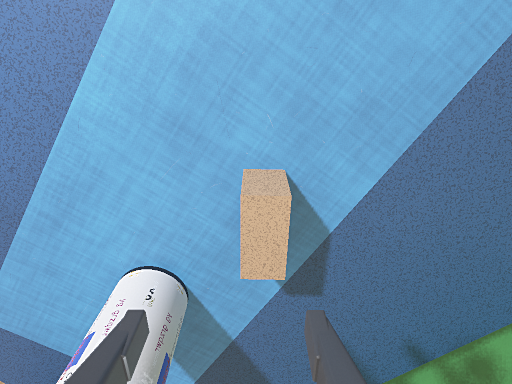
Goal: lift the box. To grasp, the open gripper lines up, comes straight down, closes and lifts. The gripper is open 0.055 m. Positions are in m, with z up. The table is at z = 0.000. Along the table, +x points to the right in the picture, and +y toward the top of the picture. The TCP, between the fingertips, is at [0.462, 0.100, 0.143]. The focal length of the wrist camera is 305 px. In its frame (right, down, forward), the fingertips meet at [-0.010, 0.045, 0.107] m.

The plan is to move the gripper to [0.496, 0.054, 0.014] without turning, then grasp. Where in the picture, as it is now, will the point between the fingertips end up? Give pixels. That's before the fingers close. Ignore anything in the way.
[285, 235]

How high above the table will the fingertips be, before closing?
0.014 m

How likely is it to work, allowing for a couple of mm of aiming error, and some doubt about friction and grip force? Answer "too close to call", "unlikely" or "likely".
unlikely

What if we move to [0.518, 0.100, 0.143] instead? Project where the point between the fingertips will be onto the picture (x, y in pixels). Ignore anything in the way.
[384, 320]

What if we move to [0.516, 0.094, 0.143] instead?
[375, 333]

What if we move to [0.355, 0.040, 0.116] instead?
[25, 366]
